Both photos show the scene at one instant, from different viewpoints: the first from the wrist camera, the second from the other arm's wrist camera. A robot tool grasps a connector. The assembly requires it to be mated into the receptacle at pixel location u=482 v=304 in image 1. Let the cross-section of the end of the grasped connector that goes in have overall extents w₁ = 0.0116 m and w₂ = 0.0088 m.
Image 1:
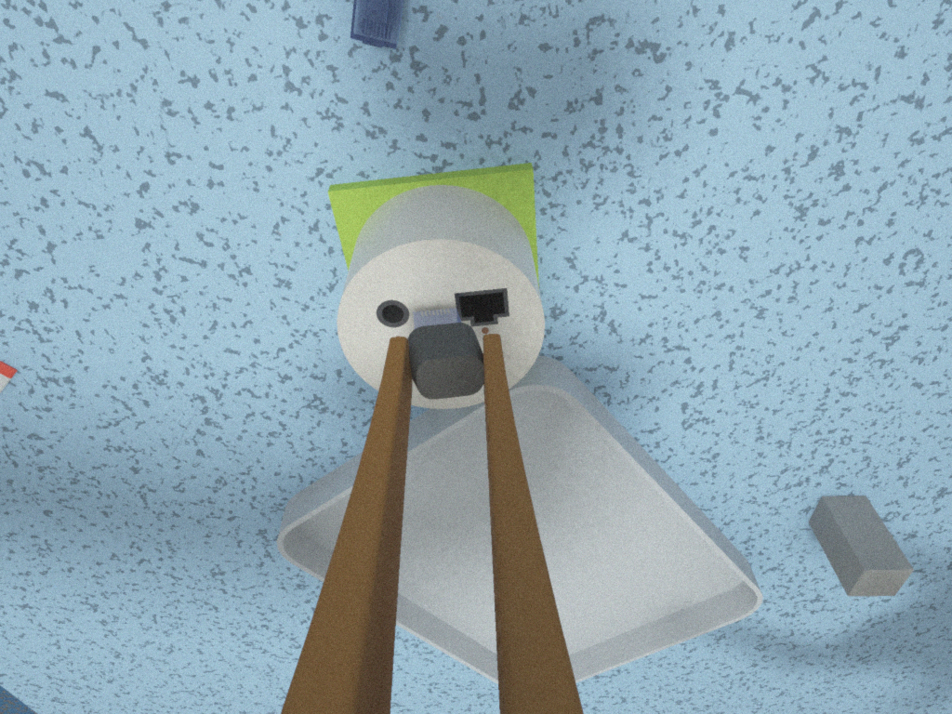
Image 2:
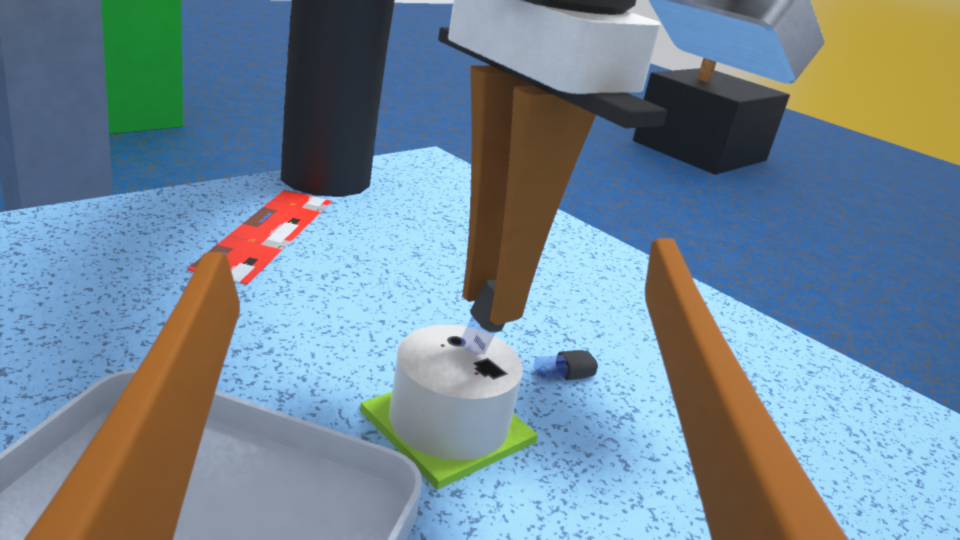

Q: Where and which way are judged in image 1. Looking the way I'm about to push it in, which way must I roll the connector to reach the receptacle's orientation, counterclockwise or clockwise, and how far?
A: Counterclockwise, 5°.

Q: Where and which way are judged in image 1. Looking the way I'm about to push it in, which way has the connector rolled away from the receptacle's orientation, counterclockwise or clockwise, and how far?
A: Clockwise, 5°.

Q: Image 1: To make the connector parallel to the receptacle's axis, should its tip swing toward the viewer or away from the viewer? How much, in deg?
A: 11° toward

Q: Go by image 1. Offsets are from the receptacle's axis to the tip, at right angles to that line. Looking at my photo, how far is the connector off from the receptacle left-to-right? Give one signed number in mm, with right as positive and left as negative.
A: -12.6 mm

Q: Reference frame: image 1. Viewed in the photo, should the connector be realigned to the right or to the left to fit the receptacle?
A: Right

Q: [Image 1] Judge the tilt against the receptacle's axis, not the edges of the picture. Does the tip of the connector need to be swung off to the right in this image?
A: Yes.

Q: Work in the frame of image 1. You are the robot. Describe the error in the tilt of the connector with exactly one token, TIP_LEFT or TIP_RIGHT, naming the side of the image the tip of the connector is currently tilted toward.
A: TIP_LEFT

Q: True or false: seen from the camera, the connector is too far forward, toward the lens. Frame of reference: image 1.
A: False

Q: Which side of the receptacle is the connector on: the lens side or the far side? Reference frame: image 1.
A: the far side

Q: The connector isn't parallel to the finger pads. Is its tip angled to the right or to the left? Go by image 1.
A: left
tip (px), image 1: (435, 321)
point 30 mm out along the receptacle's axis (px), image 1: (486, 375)
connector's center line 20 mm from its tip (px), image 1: (444, 353)
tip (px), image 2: (472, 346)
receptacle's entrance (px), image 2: (490, 368)
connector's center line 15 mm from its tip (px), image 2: (485, 321)
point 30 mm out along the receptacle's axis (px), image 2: (502, 312)
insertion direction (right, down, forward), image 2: [-0.16, 0.88, 0.46]
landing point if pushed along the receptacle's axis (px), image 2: (471, 354)
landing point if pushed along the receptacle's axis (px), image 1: (435, 312)

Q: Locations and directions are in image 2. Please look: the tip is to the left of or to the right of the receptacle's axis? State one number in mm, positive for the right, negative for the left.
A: -10.0

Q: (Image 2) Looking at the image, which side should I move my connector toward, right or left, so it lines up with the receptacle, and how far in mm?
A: Right, 10.0 mm
